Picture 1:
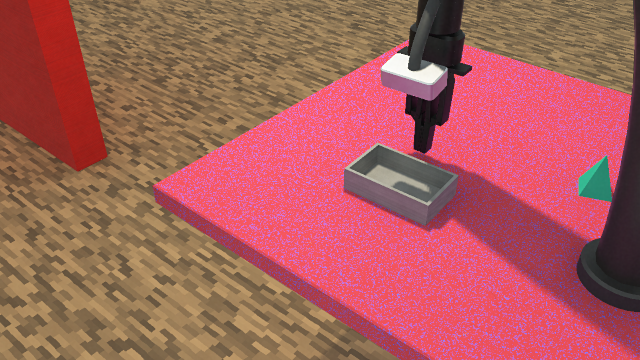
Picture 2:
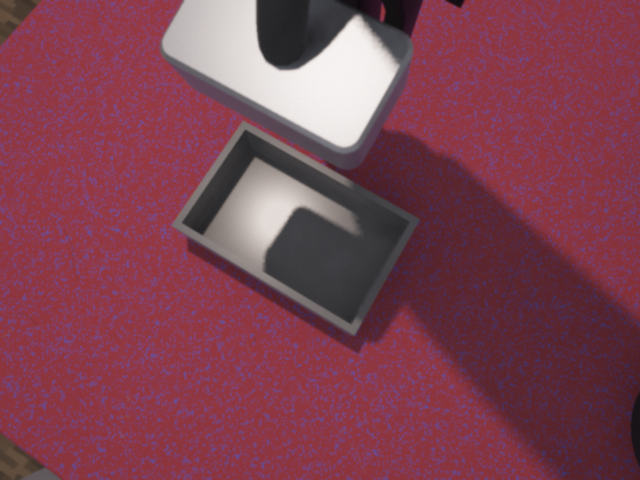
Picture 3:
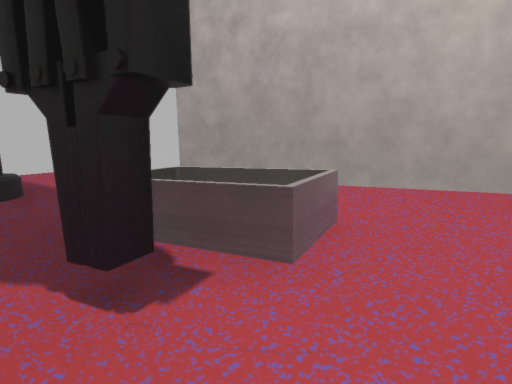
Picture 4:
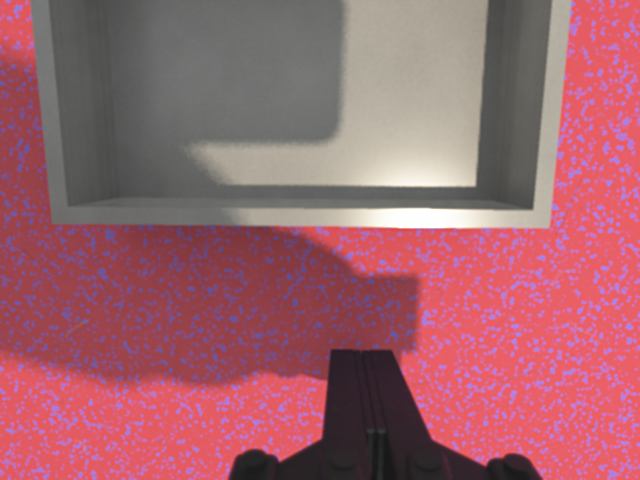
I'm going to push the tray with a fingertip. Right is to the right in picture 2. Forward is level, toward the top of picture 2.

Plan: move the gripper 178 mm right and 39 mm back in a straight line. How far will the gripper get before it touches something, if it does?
All the way
